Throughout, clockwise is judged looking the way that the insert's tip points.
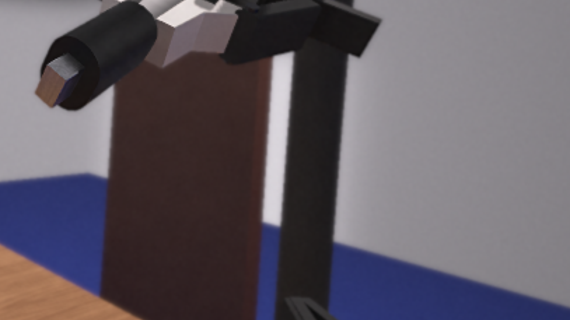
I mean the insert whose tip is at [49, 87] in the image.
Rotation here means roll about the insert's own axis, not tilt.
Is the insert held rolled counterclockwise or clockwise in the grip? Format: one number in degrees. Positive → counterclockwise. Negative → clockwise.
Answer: 14

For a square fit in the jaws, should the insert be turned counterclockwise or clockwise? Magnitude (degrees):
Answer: Clockwise, 14 deg
